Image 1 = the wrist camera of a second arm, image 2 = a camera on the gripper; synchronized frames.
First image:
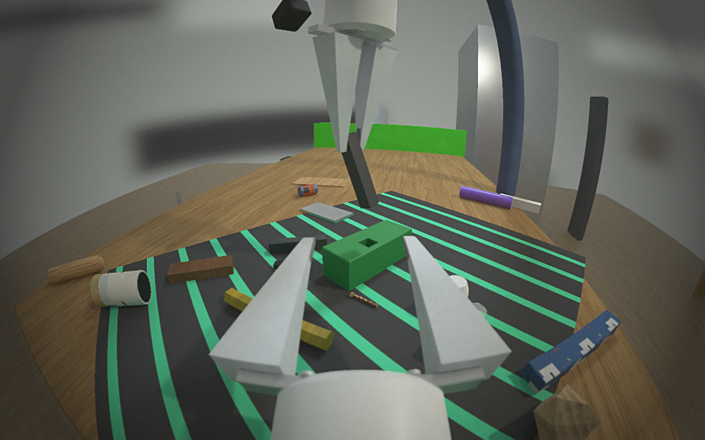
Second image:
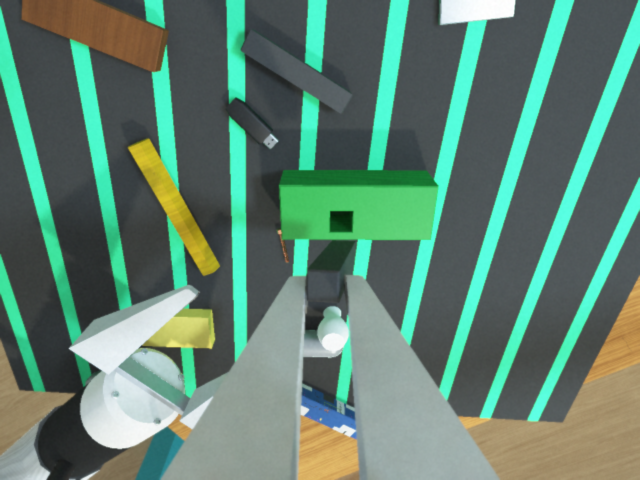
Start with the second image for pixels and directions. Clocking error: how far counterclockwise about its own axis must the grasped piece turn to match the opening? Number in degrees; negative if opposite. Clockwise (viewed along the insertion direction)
-1

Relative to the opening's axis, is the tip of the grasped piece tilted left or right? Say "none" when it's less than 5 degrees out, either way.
Right

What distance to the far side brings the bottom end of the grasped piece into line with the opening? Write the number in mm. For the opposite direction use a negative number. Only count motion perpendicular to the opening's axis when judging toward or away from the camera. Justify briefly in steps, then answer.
The second image: tip at (343, 251), opening at (341, 221)
The first image: tip at (369, 205), opening at (368, 242)
Let g be the gap along the axis, d the offset away from the second image's camera, and s the offset to the right in the second image
s ≈ -0.2 mm
In the second image it looks 16.5 mm out along the axis: 0.42 g + 0.91 d = 16.5
In the first image it looks 33.3 mm out along the axis: 0.89 g - 0.26 d + 0.38 s = 33.3
Solving: g = 37.7 mm, d = 0.7 mm
Final answer: -0.7

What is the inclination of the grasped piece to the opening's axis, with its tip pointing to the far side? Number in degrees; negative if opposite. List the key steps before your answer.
Tip at (343, 251)
50 mm back along its center line: (329, 274)
If it were straight, that would be at (349, 306)
The difference has a component of 29.7 px to the near side
At about 1.92 px/mm, that's 29.7 / 1.92 = 15.5 mm
Its tail end leans asin(15.5 / 50) = 18° that way, so its tip points to the far side
Final answer: 18
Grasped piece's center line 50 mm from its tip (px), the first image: (352, 154)
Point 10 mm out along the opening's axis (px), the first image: (368, 233)
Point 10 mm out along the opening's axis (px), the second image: (341, 228)
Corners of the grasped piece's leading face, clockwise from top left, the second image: (333, 241), (354, 242), (353, 262), (333, 261)
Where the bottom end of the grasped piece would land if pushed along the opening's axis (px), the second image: (340, 223)
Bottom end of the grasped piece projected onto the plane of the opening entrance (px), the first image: (368, 242)
